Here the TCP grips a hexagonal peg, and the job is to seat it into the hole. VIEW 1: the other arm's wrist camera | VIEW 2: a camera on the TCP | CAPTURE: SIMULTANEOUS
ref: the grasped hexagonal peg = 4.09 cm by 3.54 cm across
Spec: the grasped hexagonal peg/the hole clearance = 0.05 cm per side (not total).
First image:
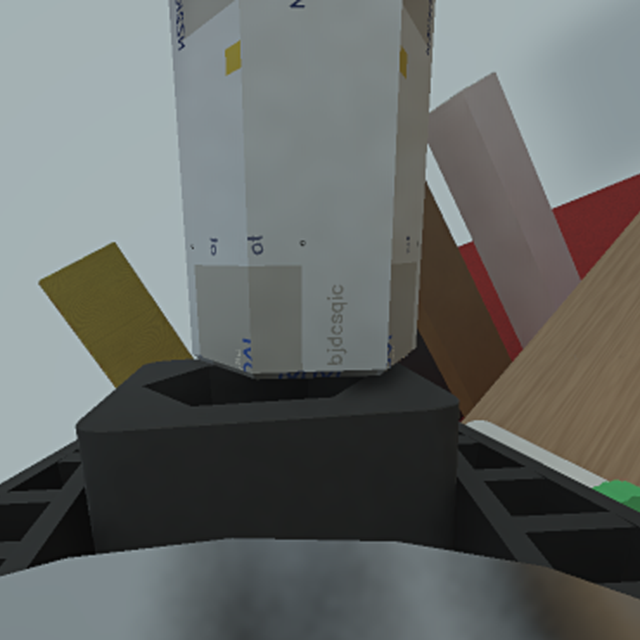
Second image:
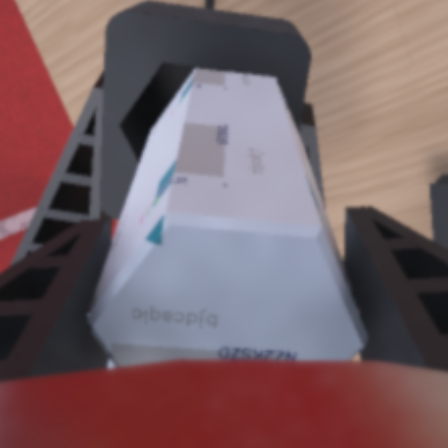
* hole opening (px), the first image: (259, 378)
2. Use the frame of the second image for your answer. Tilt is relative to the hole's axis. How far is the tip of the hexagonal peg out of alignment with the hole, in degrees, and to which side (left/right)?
2 degrees, left
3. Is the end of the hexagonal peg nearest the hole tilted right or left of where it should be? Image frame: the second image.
left
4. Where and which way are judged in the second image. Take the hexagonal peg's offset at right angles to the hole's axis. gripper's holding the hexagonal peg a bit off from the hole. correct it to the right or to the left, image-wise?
to the left
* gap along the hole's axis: 3.2 mm
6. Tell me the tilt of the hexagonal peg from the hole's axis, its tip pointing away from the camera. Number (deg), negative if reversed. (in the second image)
-2
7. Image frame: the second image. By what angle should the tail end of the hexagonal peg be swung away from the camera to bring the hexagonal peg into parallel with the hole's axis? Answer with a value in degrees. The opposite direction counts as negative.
-2
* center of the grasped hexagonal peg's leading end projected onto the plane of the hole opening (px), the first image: (306, 374)
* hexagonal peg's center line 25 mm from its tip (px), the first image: (305, 211)
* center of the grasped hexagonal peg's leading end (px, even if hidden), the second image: (228, 137)
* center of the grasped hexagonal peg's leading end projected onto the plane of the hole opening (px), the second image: (228, 134)
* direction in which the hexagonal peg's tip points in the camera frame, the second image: [-0.06, -0.44, 0.90]
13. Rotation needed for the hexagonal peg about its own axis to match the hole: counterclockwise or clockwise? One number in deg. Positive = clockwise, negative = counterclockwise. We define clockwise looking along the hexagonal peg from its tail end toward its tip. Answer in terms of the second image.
0
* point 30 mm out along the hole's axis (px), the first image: (248, 201)
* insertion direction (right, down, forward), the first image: [0.05, 0.96, 0.26]
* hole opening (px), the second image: (196, 134)
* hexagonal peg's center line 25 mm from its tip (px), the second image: (228, 171)
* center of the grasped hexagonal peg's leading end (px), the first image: (306, 357)
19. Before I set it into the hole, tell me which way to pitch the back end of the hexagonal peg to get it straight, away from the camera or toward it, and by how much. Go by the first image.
Away from the camera by 2°
